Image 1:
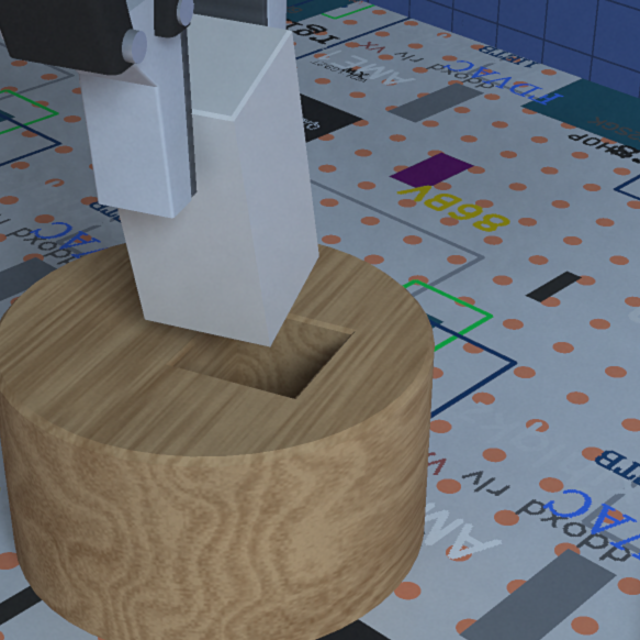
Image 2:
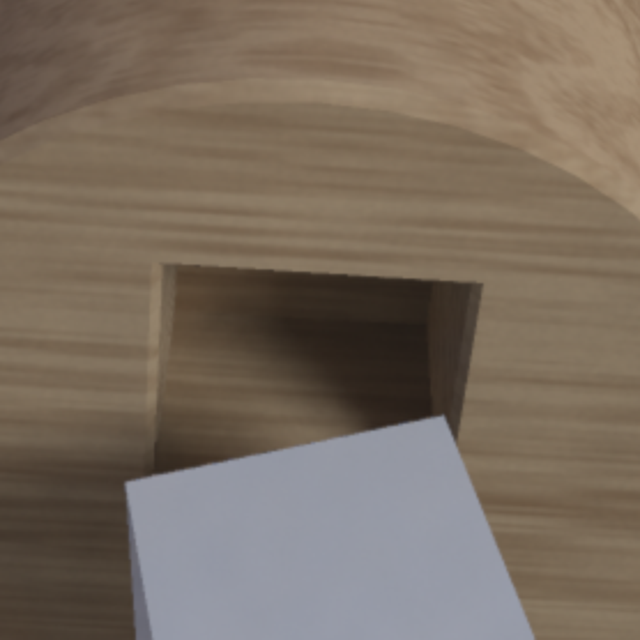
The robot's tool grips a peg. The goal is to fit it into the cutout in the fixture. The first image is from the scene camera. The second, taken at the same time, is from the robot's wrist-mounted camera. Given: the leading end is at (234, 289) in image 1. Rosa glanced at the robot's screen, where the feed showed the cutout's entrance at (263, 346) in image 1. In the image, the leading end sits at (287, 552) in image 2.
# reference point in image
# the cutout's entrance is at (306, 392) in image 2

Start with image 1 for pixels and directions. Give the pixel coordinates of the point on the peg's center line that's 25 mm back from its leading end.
(215, 186)

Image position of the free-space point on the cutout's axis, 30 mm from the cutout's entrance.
(260, 204)

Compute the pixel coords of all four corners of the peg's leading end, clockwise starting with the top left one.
(201, 236), (315, 259), (268, 346), (149, 320)

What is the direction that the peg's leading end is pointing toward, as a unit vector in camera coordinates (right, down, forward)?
[0.02, 0.67, 0.75]

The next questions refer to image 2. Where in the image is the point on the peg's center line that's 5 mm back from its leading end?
(302, 607)

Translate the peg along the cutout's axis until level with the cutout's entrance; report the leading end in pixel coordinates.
(290, 444)

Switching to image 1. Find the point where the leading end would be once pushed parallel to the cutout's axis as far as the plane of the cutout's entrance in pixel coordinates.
(235, 336)

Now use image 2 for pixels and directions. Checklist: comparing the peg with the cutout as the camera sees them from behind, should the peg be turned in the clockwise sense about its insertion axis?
Yes

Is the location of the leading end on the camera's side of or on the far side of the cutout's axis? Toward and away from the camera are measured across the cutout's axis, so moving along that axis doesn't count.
far side

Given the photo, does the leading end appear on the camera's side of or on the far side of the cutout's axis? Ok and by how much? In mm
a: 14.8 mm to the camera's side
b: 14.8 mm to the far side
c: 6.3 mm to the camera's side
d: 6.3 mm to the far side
d

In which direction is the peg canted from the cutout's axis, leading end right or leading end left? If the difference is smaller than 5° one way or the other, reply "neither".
left

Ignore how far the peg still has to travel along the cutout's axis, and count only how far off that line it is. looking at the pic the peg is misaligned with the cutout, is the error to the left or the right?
to the left

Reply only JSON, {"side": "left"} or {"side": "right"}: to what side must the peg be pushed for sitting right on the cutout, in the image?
{"side": "right"}
